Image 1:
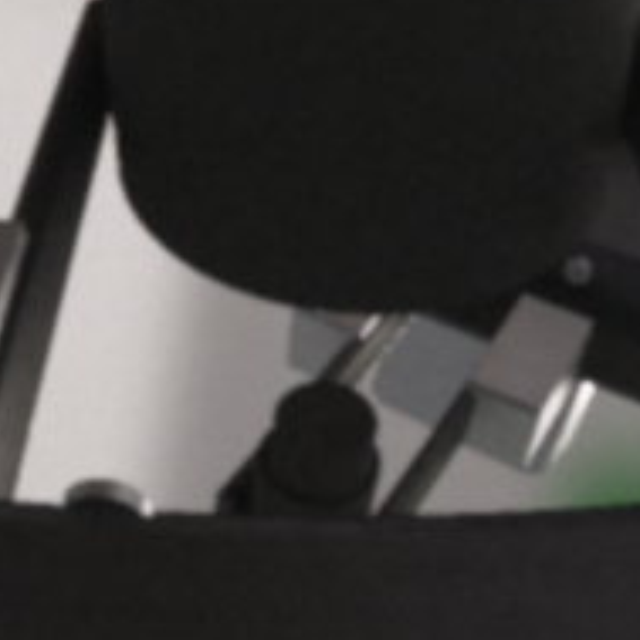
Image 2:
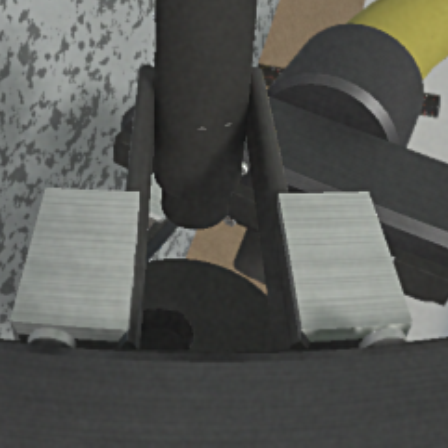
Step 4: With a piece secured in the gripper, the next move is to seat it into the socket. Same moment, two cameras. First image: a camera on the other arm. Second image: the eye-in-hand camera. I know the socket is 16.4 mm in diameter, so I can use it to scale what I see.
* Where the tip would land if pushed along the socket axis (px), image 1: (332, 156)
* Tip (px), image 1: (326, 416)
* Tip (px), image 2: (195, 207)
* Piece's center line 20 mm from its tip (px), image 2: (199, 131)
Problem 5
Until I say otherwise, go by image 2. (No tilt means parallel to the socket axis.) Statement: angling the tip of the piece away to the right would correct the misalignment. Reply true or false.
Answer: false
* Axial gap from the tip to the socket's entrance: 45 mm
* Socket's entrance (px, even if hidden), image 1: (319, 138)
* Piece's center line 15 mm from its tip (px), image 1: (315, 480)
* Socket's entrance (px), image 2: (161, 332)
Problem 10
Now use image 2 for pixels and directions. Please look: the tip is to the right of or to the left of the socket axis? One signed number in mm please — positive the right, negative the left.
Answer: 3
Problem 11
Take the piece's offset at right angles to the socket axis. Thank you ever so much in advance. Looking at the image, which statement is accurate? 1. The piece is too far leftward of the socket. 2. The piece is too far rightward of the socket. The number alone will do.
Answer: 2
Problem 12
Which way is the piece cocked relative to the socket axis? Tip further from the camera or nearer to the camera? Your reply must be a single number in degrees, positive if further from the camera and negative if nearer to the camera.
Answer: -2.4
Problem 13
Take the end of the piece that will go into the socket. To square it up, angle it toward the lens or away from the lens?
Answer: Away from the lens
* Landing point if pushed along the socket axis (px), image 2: (173, 326)
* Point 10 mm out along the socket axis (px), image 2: (165, 311)
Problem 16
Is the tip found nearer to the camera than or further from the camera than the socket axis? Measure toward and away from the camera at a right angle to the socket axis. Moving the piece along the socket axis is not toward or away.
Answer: Further
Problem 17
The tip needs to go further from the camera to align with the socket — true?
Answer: No
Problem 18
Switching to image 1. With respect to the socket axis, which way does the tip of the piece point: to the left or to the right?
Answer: Right
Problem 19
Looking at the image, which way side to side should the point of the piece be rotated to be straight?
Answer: Left
